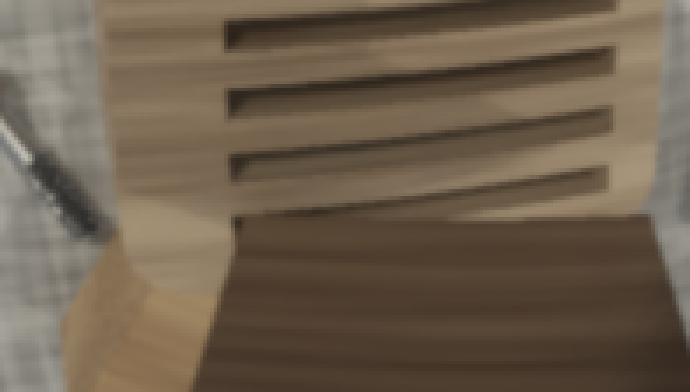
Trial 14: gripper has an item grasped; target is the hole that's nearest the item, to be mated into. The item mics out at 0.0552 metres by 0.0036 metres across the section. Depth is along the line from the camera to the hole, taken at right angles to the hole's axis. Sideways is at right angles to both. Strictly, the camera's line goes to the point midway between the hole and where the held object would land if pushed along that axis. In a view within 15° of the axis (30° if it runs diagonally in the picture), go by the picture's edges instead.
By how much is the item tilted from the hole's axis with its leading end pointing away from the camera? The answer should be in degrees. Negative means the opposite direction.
9
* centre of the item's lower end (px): (447, 228)
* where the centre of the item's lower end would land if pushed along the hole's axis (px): (428, 200)
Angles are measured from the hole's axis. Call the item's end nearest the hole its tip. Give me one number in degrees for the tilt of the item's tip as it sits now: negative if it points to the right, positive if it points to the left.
-16°
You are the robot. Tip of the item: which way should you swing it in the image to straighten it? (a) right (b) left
b
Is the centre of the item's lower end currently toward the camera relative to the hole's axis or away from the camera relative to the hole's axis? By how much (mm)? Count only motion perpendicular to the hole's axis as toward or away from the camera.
toward, 1.2 mm
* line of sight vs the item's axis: 30 deg
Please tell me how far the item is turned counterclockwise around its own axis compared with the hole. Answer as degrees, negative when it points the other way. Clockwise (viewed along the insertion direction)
0
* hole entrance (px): (429, 207)
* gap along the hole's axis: 8.7 mm
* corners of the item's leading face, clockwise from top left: (245, 212), (650, 212), (648, 234), (246, 234)
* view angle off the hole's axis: 34 deg
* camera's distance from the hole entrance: 18.8 cm
